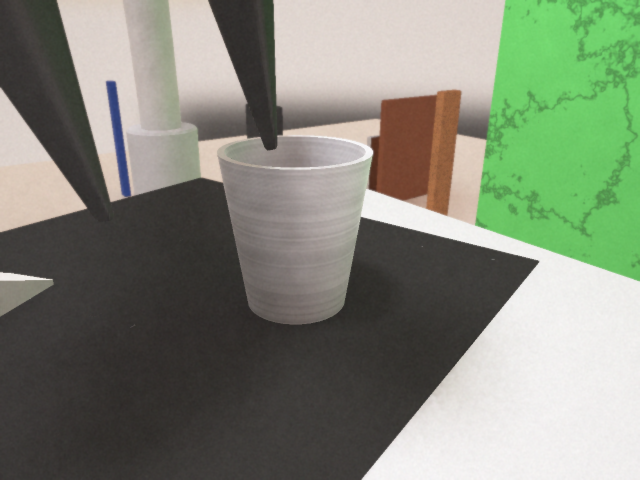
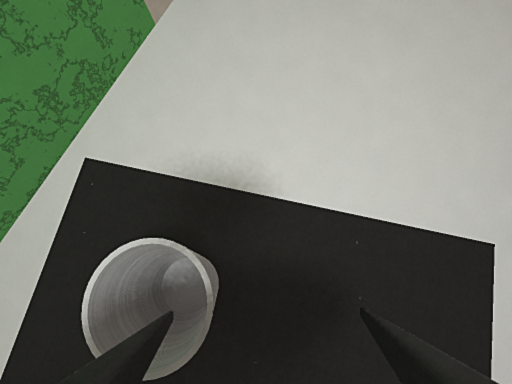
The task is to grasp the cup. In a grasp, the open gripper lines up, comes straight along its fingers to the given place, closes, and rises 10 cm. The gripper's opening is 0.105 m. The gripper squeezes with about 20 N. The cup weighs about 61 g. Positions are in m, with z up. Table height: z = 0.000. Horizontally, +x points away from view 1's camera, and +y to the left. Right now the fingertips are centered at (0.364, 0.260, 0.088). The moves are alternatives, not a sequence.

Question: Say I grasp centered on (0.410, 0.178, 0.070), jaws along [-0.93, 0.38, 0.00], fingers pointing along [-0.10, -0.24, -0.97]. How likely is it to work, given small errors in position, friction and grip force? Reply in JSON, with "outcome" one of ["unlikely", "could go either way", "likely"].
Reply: {"outcome": "unlikely"}

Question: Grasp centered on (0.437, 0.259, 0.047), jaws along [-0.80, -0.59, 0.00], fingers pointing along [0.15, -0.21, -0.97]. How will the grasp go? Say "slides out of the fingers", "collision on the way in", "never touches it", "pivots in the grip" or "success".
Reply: collision on the way in
